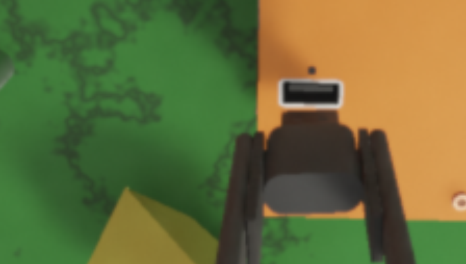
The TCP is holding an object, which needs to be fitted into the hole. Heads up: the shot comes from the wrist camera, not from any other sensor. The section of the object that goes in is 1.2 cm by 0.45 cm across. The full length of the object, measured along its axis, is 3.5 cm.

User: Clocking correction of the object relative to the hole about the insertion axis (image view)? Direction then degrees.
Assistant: CW 4.2 deg
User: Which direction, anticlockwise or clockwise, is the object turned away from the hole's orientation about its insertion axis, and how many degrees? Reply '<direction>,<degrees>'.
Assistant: anticlockwise,4.2
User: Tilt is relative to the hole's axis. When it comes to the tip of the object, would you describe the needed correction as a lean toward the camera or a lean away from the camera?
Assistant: Toward
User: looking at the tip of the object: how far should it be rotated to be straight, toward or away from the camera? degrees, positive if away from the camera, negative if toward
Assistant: -2.0°
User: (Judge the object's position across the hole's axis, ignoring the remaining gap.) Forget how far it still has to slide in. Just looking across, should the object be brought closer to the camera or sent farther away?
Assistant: closer
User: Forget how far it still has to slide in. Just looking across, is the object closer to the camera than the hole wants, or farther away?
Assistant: farther away
